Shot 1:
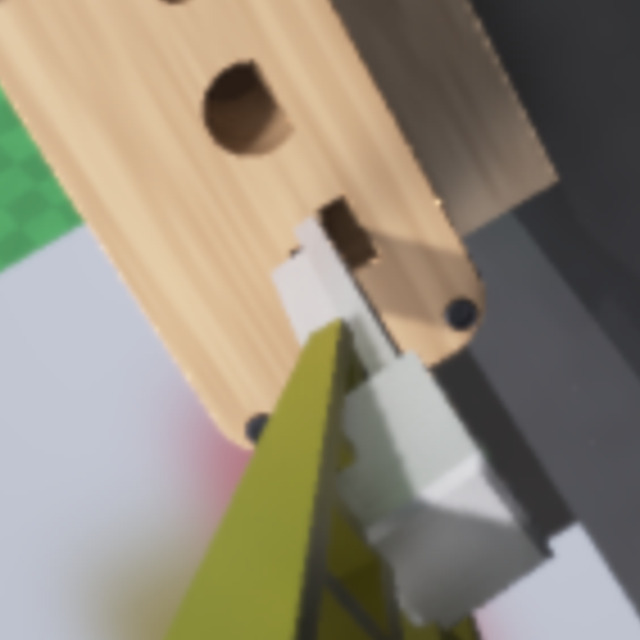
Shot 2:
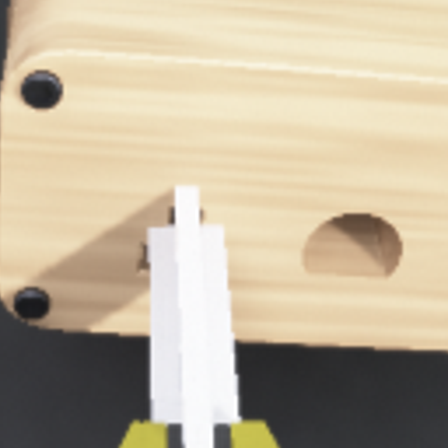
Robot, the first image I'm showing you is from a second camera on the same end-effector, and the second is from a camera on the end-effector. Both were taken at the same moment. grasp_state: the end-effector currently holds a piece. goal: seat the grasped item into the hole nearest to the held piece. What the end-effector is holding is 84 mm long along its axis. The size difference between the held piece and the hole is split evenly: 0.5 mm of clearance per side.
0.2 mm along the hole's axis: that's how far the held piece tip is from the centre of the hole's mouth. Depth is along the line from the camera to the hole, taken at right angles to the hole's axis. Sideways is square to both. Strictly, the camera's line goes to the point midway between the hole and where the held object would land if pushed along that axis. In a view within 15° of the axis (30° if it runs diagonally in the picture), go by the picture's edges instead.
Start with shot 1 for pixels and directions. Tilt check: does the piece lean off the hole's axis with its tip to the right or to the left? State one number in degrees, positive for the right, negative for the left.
0
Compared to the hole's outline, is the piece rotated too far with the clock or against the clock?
against
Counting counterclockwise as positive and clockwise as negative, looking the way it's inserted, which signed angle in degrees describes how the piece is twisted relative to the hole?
6°
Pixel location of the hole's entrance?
(330, 245)
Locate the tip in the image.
(303, 261)
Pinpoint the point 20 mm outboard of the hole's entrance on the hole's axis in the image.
(356, 290)
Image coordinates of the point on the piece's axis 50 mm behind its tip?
(375, 399)
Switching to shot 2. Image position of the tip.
(186, 217)
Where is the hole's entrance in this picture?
(182, 243)
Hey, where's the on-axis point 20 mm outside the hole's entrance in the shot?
(187, 339)
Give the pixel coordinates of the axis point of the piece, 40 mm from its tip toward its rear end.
(196, 428)
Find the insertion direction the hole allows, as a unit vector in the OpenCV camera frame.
[-0.02, -0.58, 0.81]
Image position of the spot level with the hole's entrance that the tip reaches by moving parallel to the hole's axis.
(186, 216)
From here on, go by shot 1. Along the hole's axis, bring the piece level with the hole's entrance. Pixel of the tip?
(303, 260)
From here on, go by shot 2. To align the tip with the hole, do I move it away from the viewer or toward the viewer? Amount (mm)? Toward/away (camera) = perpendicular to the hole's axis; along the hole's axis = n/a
away, 4.5 mm
